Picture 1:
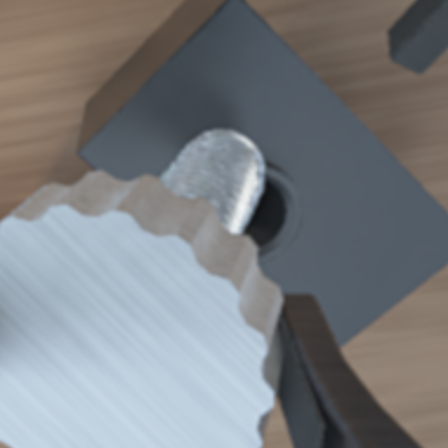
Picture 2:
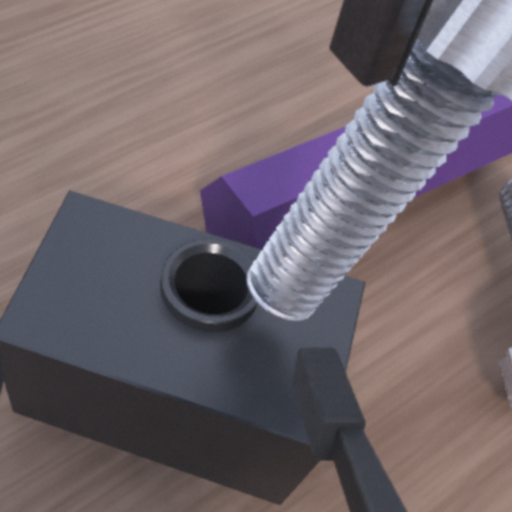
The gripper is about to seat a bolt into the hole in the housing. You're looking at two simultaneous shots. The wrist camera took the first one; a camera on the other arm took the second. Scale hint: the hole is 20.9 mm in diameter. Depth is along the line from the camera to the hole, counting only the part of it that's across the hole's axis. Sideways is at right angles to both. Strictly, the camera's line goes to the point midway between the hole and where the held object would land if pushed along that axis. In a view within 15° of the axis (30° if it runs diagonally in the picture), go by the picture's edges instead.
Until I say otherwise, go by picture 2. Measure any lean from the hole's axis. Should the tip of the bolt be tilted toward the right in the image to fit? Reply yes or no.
yes
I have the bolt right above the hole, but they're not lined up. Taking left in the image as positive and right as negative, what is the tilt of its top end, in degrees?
-12.5°
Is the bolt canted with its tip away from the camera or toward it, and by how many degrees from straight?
Tip toward the camera, 13.3°
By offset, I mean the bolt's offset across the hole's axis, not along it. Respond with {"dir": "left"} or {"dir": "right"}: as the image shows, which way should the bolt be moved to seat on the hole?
{"dir": "left"}
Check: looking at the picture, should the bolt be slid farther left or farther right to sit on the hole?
Farther left
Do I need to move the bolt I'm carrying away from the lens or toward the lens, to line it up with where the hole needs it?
I need to move it away from the lens.
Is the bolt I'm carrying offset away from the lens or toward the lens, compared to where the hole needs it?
It's offset toward the lens.
